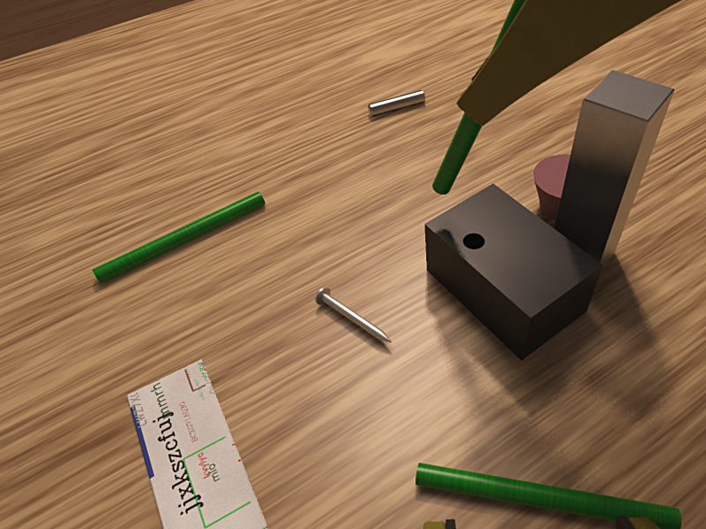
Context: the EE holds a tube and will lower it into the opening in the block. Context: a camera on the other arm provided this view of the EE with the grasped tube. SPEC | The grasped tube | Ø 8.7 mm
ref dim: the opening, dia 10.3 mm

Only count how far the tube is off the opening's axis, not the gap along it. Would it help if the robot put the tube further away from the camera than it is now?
No
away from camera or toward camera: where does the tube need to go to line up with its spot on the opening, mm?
toward camera, 16.9 mm
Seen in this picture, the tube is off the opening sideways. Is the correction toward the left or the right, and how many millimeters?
Toward the right, 15.6 mm
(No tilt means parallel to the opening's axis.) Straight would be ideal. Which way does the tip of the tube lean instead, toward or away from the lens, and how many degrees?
Away from the lens, 10°
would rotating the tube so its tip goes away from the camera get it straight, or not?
no
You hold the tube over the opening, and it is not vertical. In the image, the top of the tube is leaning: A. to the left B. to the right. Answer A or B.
B
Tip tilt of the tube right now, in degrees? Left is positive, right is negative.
+17°
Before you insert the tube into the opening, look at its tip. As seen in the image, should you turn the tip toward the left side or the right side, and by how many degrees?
The right side, 17 degrees
